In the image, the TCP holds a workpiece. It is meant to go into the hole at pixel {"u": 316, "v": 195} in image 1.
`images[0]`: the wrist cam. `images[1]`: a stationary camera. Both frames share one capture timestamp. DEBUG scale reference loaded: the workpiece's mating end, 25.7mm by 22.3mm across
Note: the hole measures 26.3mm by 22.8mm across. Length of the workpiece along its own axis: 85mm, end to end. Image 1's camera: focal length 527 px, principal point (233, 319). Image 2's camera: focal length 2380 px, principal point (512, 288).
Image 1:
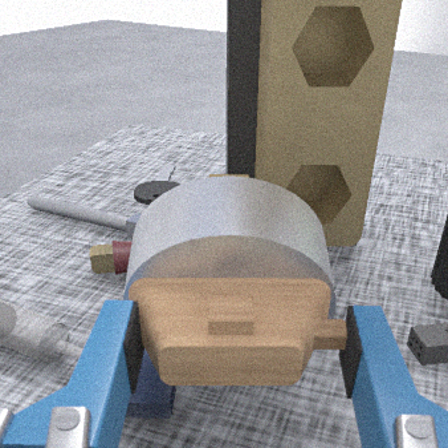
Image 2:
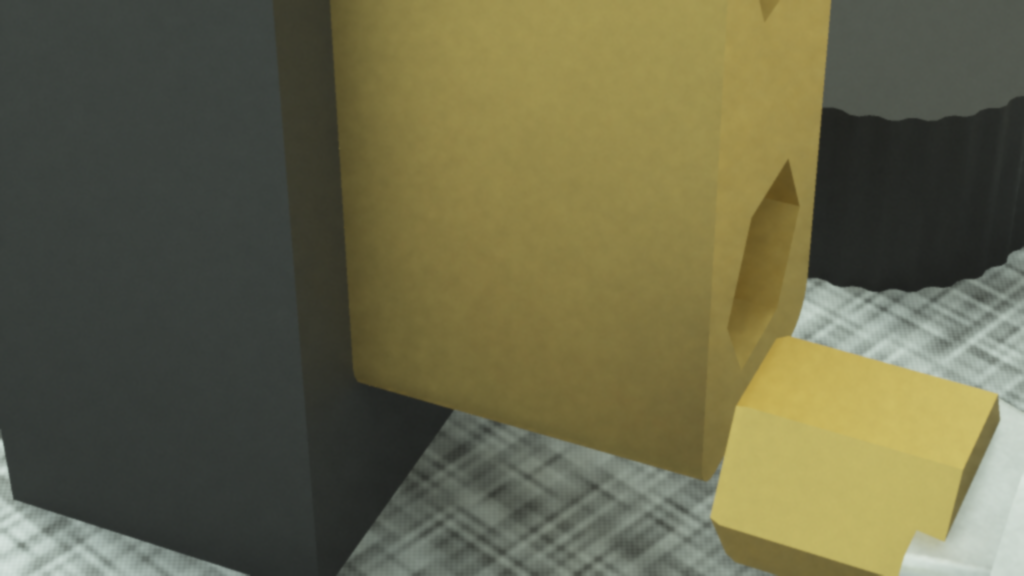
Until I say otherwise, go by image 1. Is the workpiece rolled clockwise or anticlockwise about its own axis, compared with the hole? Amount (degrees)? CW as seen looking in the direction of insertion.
0.0 deg

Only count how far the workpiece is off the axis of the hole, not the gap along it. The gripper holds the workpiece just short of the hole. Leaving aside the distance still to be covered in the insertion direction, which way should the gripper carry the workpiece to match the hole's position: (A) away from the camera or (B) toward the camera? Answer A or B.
A

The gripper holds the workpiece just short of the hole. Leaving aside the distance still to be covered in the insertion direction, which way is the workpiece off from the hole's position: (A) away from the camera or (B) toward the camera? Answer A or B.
B

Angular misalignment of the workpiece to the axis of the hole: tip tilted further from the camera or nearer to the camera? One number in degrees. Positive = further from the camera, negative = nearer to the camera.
-0.1

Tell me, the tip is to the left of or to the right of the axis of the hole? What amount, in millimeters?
31 mm left

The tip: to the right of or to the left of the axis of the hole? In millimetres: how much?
31 mm left
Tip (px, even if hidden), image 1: (228, 203)
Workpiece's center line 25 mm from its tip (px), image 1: (228, 237)
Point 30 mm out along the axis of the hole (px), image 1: (331, 232)
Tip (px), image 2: (750, 446)
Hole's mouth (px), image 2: (764, 265)
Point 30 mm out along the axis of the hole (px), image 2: (1010, 327)
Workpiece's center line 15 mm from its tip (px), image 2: (883, 486)
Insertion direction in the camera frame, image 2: [-0.91, -0.24, 0.33]
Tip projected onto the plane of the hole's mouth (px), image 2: (666, 423)
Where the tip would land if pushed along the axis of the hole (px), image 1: (227, 192)
